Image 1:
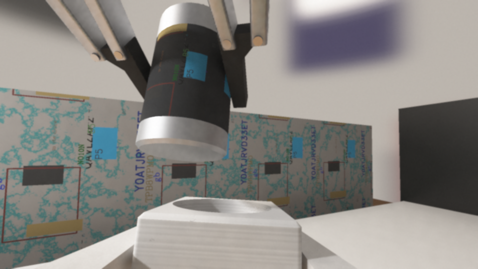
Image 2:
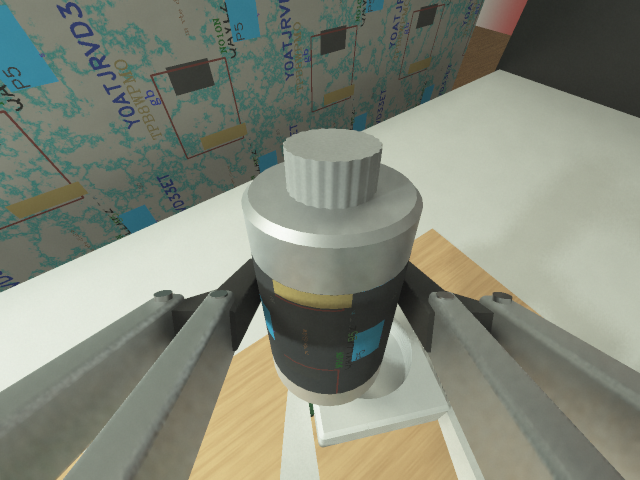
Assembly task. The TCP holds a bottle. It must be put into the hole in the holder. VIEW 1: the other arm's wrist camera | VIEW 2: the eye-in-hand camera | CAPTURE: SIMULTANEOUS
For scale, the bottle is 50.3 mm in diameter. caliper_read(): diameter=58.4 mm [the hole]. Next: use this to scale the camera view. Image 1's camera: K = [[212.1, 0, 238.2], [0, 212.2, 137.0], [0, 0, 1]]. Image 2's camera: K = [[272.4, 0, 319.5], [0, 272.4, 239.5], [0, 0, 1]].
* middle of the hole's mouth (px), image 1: [223, 204]
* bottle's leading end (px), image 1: [182, 154]
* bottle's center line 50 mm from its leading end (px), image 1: [192, 77]
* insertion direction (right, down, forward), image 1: [-0.06, 0.98, -0.18]
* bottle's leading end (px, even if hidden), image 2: [327, 349]
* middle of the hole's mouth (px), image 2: [361, 343]
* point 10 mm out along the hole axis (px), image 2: [363, 335]
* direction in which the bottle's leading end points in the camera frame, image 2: [0.00, 0.79, 0.61]
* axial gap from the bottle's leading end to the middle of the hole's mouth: 28 mm
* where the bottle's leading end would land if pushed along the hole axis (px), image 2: [325, 372]
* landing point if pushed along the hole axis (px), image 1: [177, 204]
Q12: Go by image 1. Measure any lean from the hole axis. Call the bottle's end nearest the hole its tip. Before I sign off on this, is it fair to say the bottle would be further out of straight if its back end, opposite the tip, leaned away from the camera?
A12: Yes
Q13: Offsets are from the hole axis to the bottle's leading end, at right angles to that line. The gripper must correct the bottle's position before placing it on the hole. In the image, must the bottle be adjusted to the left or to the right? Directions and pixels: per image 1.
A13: To the right
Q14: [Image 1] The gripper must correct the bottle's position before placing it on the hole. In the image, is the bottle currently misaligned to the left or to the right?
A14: To the left
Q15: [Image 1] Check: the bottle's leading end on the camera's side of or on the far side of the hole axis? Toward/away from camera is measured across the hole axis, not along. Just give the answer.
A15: camera's side
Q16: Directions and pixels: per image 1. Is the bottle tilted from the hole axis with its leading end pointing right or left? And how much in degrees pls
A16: left, 1°
